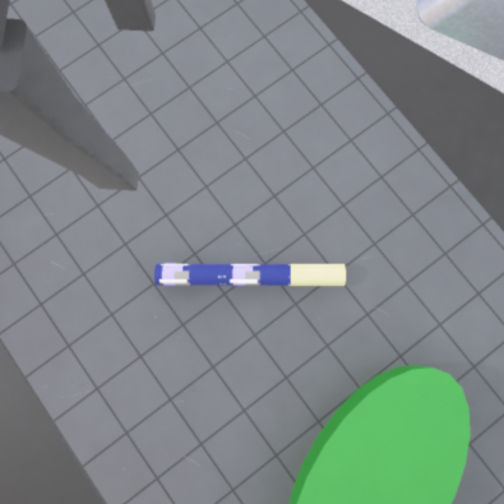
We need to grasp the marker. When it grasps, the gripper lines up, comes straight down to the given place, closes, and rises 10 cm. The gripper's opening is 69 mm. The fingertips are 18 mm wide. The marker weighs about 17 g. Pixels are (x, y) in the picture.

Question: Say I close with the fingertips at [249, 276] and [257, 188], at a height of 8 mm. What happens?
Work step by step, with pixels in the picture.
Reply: Way in: a finger hits the marker at [238, 274].
Answer: A finger hits the marker on the way in.
